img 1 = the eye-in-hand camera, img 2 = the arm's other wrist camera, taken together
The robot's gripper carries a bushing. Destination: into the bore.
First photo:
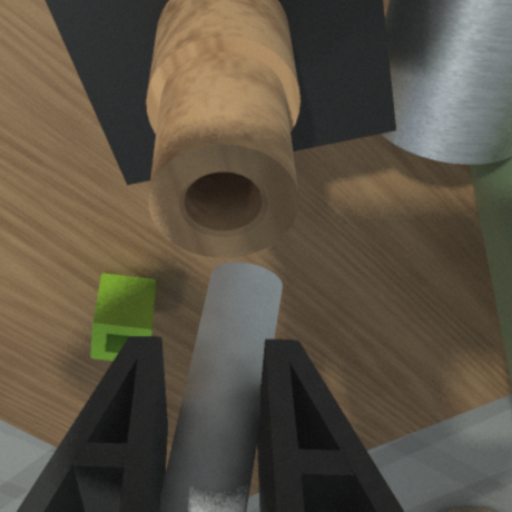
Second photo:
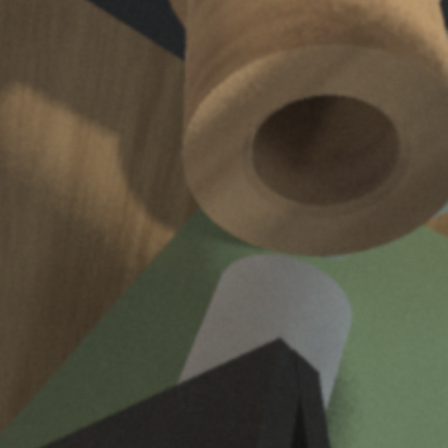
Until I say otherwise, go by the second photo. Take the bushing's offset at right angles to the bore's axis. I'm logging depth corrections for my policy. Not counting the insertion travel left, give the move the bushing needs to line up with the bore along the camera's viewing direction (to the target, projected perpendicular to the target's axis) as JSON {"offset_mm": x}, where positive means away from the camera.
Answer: {"offset_mm": -5}
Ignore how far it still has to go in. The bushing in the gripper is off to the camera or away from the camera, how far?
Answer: Away from the camera, 5 mm.
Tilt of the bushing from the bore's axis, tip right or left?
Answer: right
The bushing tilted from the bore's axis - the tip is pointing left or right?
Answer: right
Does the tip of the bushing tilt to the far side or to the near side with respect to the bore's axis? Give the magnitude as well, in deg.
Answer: far side, 3°
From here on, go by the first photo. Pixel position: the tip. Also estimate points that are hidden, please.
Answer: x=246, y=281
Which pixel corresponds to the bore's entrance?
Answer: x=223, y=205
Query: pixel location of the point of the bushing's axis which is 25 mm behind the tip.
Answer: x=203, y=499
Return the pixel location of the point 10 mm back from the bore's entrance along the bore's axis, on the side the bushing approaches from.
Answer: x=223, y=265
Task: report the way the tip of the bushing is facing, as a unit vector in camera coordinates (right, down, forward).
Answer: [0.23, -0.80, 0.55]
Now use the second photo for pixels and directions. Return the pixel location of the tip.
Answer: x=284, y=304
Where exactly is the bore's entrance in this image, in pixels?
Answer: x=326, y=158
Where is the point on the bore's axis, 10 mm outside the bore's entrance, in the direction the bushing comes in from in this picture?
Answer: x=337, y=275
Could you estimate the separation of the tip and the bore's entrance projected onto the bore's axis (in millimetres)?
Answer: 7 mm
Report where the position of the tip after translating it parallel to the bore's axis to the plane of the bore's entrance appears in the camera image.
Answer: x=279, y=219
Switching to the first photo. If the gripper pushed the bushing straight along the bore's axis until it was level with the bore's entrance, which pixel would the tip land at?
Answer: x=244, y=238
